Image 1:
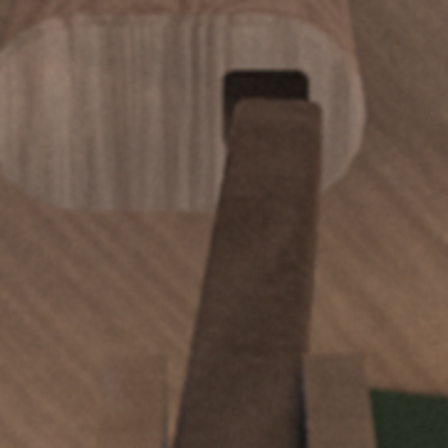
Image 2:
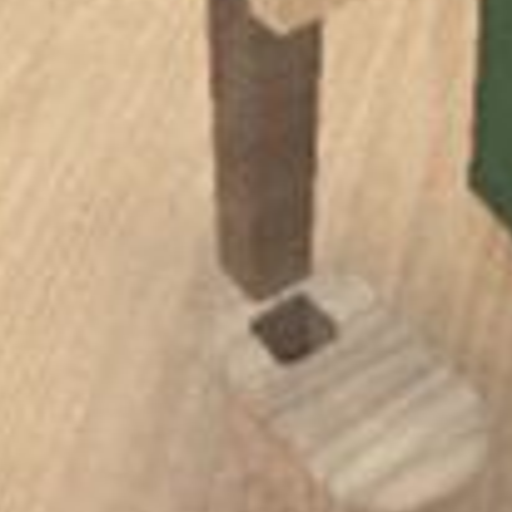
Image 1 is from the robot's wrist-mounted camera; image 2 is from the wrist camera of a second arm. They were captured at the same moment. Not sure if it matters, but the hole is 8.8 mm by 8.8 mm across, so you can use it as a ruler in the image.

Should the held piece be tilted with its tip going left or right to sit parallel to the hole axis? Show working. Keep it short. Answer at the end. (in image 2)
Tip at (264, 266)
30 mm back along its center line: (264, 66)
If it were straight, that would be at (240, 56)
The difference has a component of 23.4 px right
At about 10.84 px/mm, that's 23.4 / 10.84 = 2.2 mm
Its back end leans asin(2.2 / 30) = 4° that way, so its tip points left
Answer: Right
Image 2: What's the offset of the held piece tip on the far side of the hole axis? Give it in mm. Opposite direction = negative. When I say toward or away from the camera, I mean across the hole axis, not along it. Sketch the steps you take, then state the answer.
Image 2: tip at (264, 266), hole at (294, 327)
Image 1: tip at (278, 140), hole at (265, 111)
Let g be the gap along the axis, d the offset away from image 2's camera, and s the offset to the right in image 2
s ≈ -2.7 mm
In image 2 it looks 7.1 mm out along the axis: 0.62 g + 0.78 d + 0.01 s = 7.1
In image 1 it looks 1.1 mm across the axis (right is positive): 0.84 d - 0.54 s = 1.1
Solving: g = 12.0 mm, d = -0.4 mm
Answer: -0.4
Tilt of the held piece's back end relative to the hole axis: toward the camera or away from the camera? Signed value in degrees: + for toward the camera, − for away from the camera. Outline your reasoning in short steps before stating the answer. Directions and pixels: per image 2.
If it were straight, the held piece would be seen about 41° from end-on
It's seen about 38° from end-on
Its back end leans 41 - 38 = 3° toward the camera, so its tip points away from the camera
Answer: 3
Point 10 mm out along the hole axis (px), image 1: (266, 155)
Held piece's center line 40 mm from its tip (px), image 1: (245, 397)
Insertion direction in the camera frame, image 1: [0.00, -0.28, 0.96]
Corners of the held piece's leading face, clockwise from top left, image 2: (213, 259), (273, 228), (316, 274), (254, 307)
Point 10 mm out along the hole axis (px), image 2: (289, 273)
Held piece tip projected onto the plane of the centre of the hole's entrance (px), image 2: (272, 332)
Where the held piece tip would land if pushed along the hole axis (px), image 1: (275, 88)
